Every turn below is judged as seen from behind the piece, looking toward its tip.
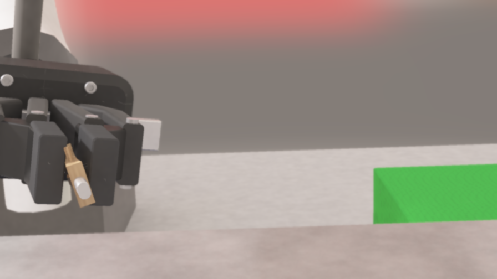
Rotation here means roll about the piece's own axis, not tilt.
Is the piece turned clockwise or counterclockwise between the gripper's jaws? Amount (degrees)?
Clockwise, 23 degrees
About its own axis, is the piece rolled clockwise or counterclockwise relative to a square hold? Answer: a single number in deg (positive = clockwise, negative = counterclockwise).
23
